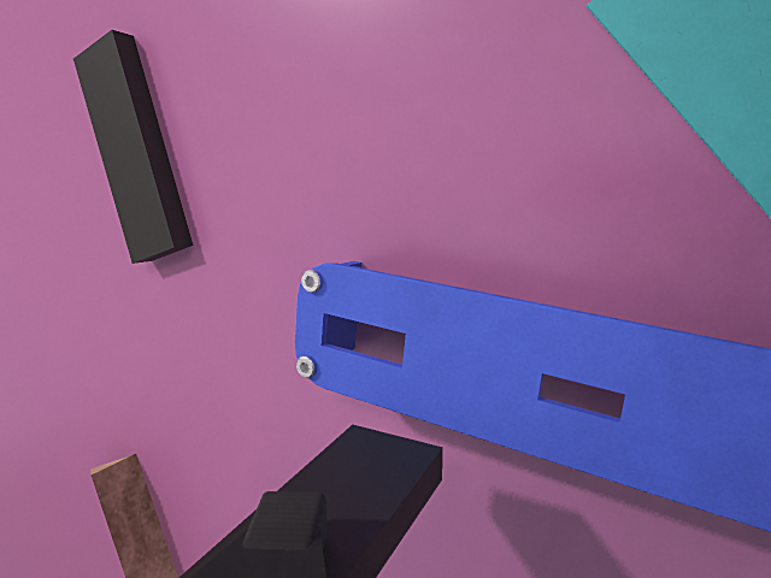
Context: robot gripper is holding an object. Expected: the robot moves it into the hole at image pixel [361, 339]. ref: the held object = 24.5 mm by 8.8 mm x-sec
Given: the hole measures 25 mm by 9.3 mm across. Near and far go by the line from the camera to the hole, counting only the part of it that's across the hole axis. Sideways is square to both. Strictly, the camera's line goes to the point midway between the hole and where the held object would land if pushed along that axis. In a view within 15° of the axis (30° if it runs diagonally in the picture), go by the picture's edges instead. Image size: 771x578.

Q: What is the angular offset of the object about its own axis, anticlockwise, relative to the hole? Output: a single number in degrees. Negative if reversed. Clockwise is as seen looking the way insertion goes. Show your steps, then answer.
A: Across its tip, its midline runs from [352, 439] to [442, 463]
Matched to the hole, that would run from [352, 436] to [442, 466]
So it's rolled about 4° anticlockwise
Answer: 4

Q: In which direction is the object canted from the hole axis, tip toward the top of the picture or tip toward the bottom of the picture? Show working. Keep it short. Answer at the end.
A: Tip at [395, 451]
20 mm back along its center line: [355, 497]
If it were straight, that would be at [352, 490]
The difference has a component of 7.0 px toward the bottom of the picture
At about 4.81 px/mm, that's 7.0 / 4.81 = 1.5 mm
Its tail end leans asin(1.5 / 20) = 4° that way, so its tip points toward the top of the picture
Answer: Up

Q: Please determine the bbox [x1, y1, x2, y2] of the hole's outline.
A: [321, 313, 405, 368]

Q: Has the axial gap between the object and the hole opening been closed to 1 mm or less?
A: No

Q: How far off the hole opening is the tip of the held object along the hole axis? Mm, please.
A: 7.6 mm

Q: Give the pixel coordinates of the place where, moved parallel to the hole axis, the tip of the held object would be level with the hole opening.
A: [409, 439]
